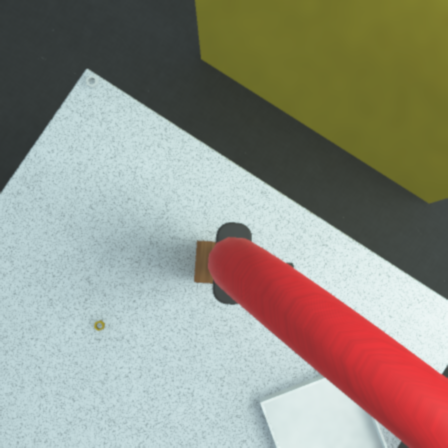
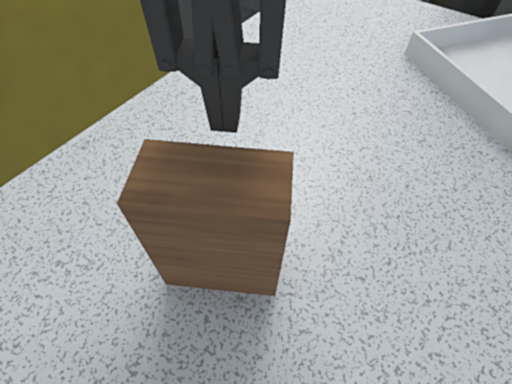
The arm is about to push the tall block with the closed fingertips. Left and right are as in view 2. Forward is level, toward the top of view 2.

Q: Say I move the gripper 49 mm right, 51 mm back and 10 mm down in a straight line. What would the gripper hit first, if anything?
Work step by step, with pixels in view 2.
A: Path of the gripper's tip: [225, 122] to [336, 225]
Height above the table: 82 mm to 72 mm
After 21 mm, a finger hits the tall block at [231, 146].
Answer: The tall block
